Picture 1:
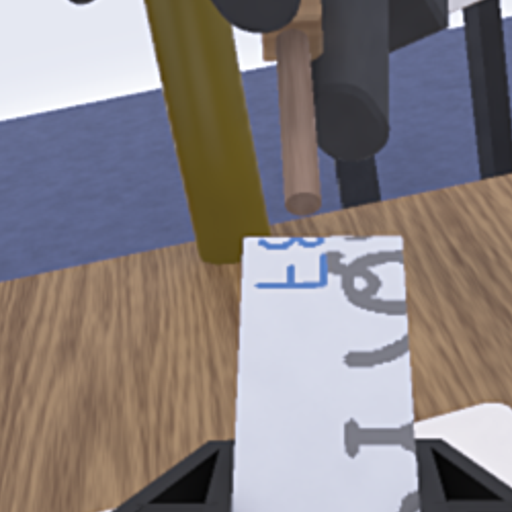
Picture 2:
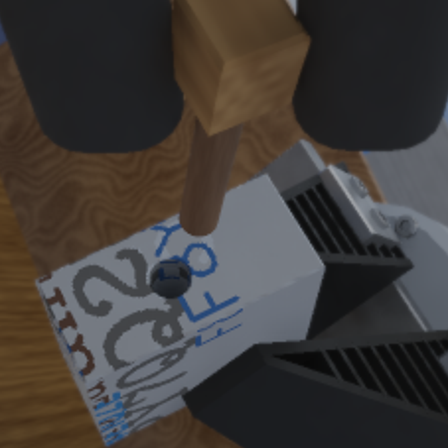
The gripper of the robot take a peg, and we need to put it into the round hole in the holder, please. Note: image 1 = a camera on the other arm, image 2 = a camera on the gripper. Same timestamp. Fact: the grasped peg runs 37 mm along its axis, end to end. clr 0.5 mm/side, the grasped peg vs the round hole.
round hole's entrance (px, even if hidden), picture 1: [323, 345]
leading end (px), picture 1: [303, 204]
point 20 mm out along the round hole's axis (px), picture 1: [322, 208]
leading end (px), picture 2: [198, 218]
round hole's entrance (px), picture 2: [170, 277]
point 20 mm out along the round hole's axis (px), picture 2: [165, 205]
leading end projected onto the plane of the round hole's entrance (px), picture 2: [198, 282]
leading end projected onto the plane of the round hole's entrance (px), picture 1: [302, 330]

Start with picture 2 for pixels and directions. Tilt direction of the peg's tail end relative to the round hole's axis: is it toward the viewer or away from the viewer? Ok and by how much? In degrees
toward, 1°

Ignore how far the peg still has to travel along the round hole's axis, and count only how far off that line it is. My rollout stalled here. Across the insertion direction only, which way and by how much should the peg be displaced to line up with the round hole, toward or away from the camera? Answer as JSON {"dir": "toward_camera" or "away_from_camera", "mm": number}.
{"dir": "away_from_camera", "mm": 0.8}

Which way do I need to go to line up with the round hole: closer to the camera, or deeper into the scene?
Deeper into the scene.

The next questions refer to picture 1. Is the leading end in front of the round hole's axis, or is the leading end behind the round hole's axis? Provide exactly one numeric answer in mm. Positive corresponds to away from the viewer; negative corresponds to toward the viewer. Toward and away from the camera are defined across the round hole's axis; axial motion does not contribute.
-2.8

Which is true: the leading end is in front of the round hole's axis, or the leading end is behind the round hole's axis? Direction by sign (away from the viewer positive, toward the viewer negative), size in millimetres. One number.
-2.8
